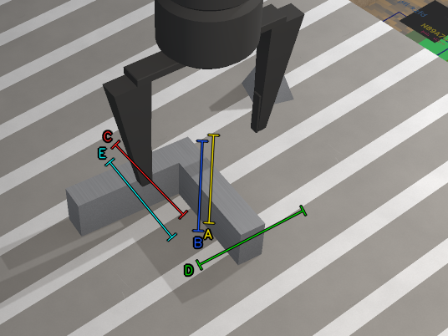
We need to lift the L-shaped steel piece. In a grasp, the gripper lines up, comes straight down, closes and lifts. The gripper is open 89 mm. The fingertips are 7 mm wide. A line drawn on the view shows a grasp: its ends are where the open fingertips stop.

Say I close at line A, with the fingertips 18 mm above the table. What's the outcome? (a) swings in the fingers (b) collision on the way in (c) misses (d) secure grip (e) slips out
a
